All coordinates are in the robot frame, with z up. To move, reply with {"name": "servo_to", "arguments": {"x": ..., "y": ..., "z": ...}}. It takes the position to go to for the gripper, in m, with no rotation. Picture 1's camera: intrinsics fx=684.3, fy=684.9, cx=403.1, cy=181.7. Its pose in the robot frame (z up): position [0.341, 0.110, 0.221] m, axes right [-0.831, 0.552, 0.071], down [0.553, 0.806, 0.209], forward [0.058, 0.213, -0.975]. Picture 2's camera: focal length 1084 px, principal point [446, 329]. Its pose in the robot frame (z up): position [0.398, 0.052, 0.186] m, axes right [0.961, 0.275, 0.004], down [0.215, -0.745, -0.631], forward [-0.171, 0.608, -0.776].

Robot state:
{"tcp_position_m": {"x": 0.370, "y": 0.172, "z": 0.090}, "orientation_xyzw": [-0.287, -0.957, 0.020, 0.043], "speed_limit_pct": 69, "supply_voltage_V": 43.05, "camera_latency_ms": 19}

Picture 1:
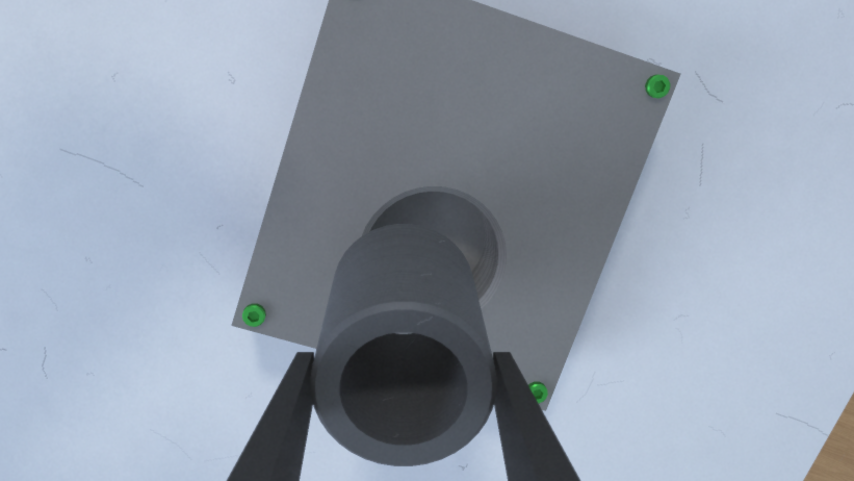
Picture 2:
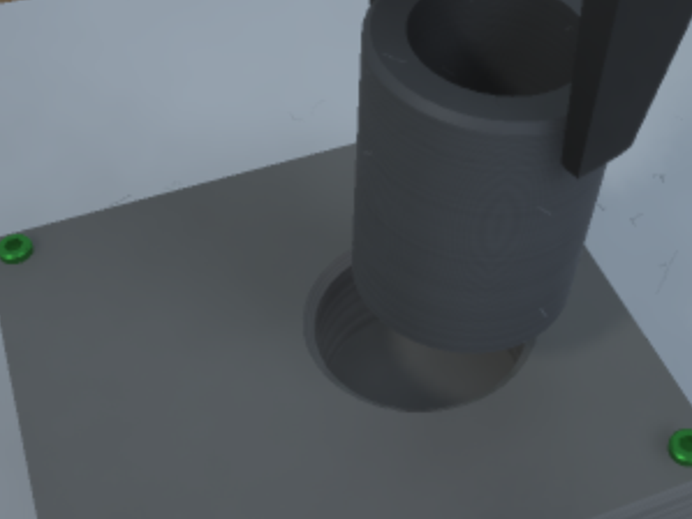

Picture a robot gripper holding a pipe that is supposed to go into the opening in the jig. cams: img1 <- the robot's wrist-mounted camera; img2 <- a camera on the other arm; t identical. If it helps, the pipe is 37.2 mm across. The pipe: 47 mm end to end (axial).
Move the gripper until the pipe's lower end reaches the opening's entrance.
{"name": "servo_to", "arguments": {"x": 0.361, "y": 0.177, "z": 0.069}}
